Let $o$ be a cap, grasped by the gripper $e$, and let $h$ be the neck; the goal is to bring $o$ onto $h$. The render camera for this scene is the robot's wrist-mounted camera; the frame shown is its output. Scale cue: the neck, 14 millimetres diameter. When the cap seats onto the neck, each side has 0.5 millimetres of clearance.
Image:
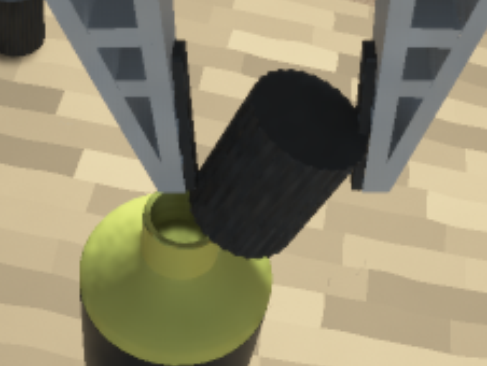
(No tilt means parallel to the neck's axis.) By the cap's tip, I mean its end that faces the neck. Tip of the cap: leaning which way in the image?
Left

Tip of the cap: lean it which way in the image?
Right

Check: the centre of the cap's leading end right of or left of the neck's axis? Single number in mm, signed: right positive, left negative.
10

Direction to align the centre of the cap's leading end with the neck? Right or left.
Left

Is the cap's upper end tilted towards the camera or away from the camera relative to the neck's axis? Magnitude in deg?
2 degrees away

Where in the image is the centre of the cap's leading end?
[242, 209]

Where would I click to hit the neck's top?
[183, 214]

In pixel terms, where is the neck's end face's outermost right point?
[224, 222]

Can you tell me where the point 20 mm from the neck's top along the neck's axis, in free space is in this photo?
[194, 137]

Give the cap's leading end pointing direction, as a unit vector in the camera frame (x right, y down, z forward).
[-0.45, 0.53, 0.72]

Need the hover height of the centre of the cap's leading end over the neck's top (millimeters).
5

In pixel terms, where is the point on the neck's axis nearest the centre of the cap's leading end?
[186, 196]

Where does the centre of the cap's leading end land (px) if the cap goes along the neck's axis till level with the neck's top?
[238, 227]
